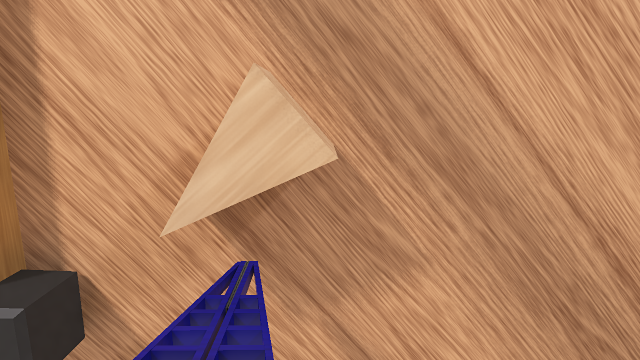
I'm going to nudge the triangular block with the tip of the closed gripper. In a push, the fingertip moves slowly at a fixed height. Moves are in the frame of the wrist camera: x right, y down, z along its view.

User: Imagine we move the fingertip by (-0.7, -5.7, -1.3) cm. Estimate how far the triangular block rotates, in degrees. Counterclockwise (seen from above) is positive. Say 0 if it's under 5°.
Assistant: -42

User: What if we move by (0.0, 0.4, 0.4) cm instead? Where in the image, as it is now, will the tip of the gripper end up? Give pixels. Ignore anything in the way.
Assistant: (249, 271)

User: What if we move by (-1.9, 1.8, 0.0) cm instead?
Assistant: (205, 306)

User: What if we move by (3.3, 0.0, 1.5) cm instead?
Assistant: (322, 258)
